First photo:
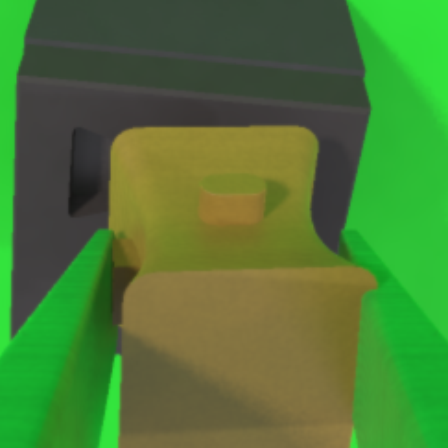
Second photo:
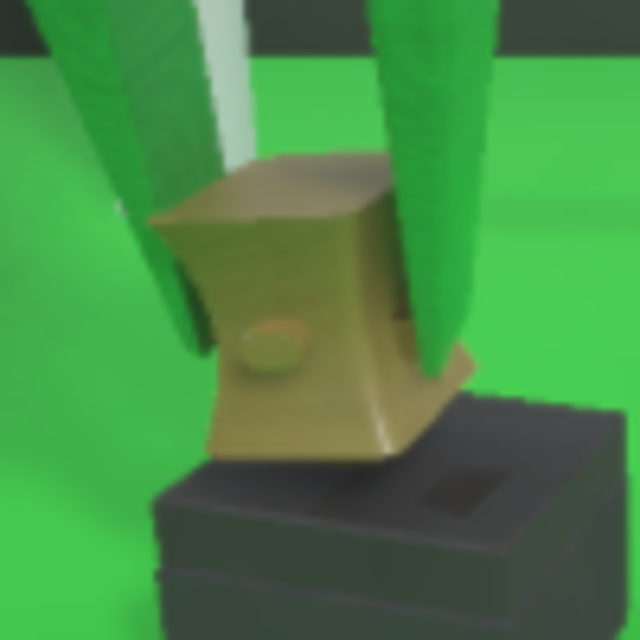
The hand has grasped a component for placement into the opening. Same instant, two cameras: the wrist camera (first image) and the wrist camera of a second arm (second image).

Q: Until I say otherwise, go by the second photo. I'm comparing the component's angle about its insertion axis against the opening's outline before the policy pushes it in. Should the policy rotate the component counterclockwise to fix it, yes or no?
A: No.
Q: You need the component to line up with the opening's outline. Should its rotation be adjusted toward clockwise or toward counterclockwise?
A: It should be adjusted toward clockwise.
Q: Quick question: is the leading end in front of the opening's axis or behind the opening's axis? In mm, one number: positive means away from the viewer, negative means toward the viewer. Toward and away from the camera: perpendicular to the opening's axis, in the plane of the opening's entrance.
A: 7.8
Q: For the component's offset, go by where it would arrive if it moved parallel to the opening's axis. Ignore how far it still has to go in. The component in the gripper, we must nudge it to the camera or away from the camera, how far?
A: To the camera, 7.8 mm.
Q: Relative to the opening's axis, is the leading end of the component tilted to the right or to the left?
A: Right
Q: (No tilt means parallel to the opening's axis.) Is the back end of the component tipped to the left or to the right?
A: left
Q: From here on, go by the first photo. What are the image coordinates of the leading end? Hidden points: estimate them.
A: (204, 206)
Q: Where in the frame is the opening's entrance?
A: (97, 175)
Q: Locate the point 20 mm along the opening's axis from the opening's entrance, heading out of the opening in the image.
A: (84, 263)
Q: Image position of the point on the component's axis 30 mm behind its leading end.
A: (235, 349)
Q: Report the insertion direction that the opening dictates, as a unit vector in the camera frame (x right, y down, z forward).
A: [-0.02, -0.49, 0.87]
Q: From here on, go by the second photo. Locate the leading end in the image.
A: (355, 444)
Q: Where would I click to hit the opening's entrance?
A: (461, 490)
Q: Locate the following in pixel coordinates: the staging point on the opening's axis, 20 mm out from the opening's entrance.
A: (457, 349)
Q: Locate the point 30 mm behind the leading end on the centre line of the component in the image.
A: (311, 229)
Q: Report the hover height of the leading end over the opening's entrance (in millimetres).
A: 4.1 mm
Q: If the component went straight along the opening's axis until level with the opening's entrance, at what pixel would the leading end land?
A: (356, 471)
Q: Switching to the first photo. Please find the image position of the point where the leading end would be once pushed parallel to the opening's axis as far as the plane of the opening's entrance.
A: (204, 190)
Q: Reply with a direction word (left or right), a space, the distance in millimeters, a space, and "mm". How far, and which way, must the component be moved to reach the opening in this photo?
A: left 16.1 mm
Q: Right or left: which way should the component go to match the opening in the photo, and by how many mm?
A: Left, 16.1 mm
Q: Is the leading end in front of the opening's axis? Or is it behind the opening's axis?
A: Behind
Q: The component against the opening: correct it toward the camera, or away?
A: toward the camera
